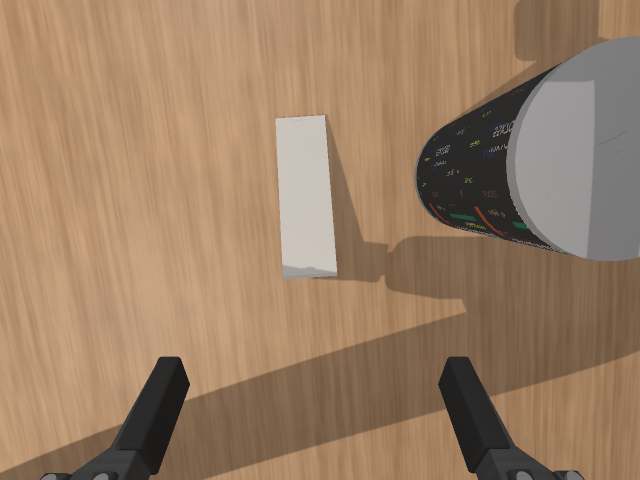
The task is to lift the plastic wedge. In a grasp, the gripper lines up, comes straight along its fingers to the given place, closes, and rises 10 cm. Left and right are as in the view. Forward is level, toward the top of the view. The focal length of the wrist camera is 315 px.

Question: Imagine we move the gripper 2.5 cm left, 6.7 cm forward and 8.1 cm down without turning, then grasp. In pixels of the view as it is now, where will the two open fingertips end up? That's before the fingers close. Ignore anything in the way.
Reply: [192, 206] and [360, 207]

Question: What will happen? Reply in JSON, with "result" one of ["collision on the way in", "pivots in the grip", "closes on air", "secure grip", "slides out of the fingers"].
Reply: {"result": "secure grip"}

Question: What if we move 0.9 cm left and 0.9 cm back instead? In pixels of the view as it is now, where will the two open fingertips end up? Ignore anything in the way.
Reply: [165, 391] and [419, 391]

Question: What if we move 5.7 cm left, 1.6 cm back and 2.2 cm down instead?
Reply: [90, 378] and [310, 378]

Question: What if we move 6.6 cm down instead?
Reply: [228, 313] and [401, 314]

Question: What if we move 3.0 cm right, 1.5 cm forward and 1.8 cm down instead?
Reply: [263, 321] and [492, 321]

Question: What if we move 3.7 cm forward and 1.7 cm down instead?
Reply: [196, 277] and [432, 278]

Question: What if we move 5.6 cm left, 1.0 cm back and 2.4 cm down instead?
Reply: [95, 363] and [313, 363]

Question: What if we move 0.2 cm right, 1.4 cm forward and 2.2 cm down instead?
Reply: [207, 319] and [430, 320]

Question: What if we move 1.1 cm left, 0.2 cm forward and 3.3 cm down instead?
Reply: [191, 332] and [397, 333]
